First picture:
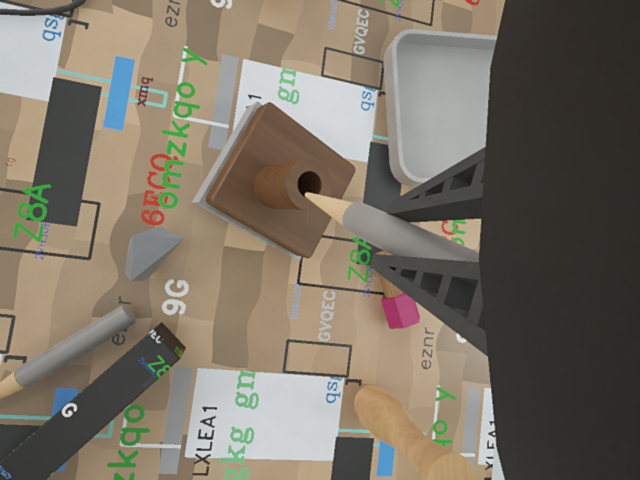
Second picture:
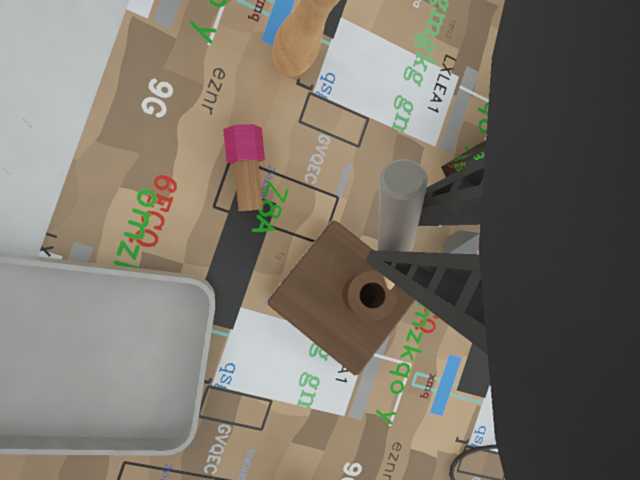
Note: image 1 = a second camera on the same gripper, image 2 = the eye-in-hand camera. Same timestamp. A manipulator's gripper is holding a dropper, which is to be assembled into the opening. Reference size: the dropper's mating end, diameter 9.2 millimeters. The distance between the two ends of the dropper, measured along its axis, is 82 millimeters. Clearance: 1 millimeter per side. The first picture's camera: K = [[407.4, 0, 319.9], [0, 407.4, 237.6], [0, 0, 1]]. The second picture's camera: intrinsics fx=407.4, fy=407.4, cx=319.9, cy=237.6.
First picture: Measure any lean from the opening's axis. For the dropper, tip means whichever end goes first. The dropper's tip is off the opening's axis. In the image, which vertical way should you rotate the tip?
Down
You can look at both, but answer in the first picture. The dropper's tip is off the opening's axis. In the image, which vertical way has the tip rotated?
Up
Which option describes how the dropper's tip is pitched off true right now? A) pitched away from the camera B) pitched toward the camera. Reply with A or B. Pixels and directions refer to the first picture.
B
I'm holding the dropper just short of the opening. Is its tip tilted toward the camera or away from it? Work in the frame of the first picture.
Toward the camera.
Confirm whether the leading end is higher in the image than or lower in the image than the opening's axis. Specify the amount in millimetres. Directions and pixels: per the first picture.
Lower, 3.9 mm
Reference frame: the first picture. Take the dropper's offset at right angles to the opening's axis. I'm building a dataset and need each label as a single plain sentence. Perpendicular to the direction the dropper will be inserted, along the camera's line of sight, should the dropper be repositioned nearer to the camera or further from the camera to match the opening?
It should be repositioned further from the camera.
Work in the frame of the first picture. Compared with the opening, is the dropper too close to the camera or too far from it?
Too close
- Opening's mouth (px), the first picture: (309, 184)
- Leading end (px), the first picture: (306, 194)
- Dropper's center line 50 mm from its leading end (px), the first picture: (402, 239)
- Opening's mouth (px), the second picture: (372, 295)
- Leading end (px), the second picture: (389, 287)
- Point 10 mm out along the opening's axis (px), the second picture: (375, 295)
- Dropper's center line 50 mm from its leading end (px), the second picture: (396, 236)
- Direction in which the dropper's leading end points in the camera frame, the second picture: [0.12, 0.41, 0.90]
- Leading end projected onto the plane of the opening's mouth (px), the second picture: (386, 287)
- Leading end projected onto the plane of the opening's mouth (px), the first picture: (297, 194)
